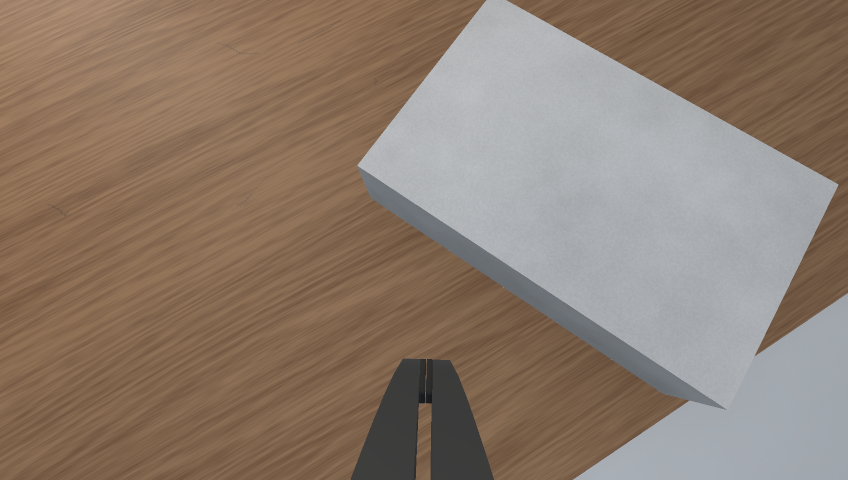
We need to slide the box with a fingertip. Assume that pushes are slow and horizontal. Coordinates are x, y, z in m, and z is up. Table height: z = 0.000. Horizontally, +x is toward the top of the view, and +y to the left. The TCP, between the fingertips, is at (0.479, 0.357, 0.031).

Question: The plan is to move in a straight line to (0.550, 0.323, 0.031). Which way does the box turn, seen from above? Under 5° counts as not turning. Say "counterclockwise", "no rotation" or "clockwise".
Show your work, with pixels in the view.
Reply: The push goes from (426, 363) to (518, 162).
In the view, it goes mostly up.
The center of mass is at (577, 192). Projected to the push's height, it's at (590, 179).
The push's line passes left of the center of mass.
Pushing up, left of the center of mass, turns it clockwise.
Answer: clockwise

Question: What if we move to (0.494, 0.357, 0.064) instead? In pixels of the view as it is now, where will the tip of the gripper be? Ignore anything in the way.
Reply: (426, 313)

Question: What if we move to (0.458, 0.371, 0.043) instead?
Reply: (377, 445)

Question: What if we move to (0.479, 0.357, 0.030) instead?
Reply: (426, 363)
